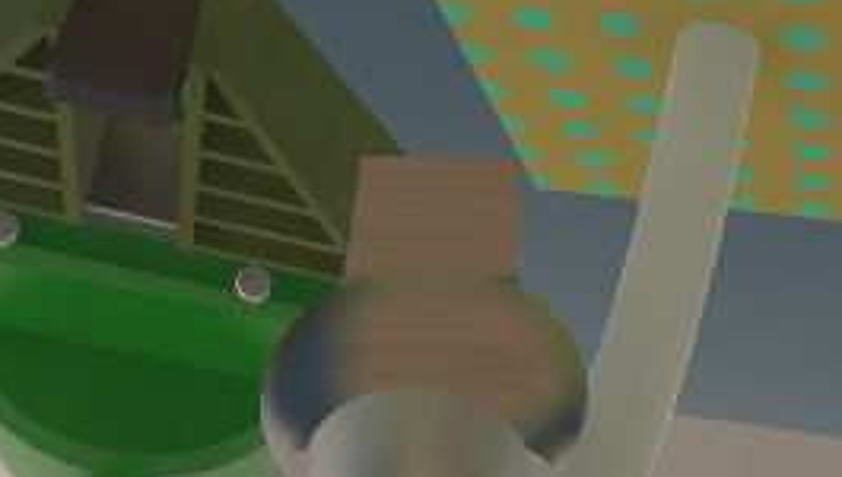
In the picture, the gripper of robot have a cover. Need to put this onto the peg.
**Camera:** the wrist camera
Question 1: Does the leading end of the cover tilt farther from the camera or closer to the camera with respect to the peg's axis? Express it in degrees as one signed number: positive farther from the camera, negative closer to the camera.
0
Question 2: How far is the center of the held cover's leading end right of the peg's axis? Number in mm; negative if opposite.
34
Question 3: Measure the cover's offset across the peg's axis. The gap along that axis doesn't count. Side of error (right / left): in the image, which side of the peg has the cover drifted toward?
Right
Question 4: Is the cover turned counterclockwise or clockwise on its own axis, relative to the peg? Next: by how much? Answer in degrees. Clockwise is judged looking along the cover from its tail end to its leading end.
16 degrees counterclockwise
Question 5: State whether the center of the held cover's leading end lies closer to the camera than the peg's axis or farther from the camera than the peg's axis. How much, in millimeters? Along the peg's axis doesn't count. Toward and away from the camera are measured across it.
0 mm
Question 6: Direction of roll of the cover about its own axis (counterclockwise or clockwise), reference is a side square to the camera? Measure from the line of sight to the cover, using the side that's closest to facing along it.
Counterclockwise
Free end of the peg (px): (107, 99)
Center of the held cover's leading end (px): (440, 190)
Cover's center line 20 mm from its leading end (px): (431, 309)
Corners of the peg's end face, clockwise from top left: (54, 76), (160, 102), (158, 121), (53, 96)
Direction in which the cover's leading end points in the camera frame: [0.02, -0.70, 0.71]
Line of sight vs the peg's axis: 33 degrees
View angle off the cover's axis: 33 degrees
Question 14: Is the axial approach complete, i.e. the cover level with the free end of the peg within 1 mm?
Yes
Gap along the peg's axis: 0 mm
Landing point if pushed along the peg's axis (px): (440, 190)
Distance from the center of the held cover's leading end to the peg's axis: 34 mm
